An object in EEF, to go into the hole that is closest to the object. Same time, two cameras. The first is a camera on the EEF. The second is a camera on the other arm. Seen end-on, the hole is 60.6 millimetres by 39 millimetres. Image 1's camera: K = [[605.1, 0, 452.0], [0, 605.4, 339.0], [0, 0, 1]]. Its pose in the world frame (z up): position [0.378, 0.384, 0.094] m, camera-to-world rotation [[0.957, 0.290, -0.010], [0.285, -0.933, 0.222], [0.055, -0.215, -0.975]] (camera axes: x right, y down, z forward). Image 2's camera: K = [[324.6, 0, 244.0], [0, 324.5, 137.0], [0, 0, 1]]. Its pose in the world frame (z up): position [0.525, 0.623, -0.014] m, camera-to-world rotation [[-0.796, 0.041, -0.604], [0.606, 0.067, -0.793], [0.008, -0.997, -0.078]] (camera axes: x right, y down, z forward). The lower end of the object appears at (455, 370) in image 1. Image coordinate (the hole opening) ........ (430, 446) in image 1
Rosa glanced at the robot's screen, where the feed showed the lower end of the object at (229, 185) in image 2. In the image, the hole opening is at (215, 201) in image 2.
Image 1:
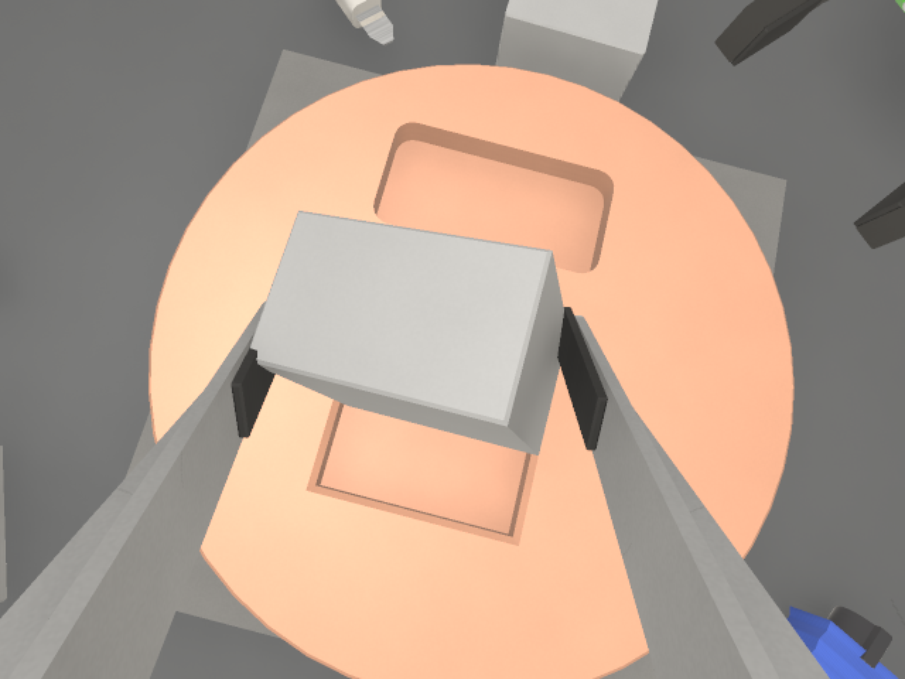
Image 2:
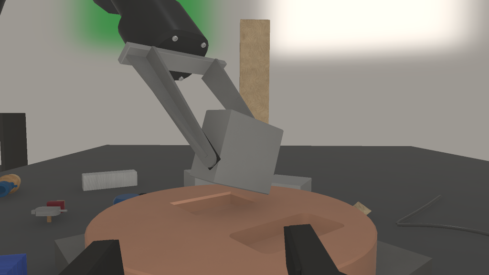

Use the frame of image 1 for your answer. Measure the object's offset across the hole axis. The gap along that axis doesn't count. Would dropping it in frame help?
Yes

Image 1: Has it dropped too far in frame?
No

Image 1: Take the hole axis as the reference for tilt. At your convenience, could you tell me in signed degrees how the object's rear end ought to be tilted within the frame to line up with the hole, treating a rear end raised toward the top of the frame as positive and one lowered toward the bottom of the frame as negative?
-4.0°

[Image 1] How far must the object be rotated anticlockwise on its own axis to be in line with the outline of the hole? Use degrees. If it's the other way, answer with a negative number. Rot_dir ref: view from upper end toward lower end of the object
+1.3

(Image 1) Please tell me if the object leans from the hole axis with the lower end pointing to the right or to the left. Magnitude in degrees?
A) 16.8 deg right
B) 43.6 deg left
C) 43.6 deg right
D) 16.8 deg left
A

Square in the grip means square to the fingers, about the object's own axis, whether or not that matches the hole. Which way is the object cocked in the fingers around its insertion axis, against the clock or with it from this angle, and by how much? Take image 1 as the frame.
With the clock, 14.2°

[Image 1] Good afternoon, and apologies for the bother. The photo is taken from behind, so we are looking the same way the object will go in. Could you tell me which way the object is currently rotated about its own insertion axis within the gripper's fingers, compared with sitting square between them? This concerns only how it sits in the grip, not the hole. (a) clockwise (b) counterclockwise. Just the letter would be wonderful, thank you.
a

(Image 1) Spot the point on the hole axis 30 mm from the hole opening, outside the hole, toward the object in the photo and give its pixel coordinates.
(433, 441)

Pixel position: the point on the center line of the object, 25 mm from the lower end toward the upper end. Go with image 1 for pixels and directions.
(431, 346)

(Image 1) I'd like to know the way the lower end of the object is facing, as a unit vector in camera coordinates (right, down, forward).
[0.24, 0.28, 0.93]

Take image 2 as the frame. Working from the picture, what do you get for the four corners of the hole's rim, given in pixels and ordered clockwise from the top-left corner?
(172, 202), (230, 192), (257, 200), (197, 214)

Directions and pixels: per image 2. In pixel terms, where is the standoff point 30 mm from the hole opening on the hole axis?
(215, 167)

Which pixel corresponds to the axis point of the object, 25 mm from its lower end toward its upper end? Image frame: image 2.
(237, 155)

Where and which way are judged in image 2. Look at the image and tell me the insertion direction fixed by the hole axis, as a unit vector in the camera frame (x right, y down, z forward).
[-0.01, 1.00, 0.08]

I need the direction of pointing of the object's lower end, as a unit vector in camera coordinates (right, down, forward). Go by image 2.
[-0.23, 0.96, -0.12]

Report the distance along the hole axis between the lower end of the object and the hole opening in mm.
18 mm

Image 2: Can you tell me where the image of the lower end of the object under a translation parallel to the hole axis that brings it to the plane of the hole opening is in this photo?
(229, 207)

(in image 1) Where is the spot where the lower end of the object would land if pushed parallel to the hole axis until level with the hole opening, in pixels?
(452, 380)
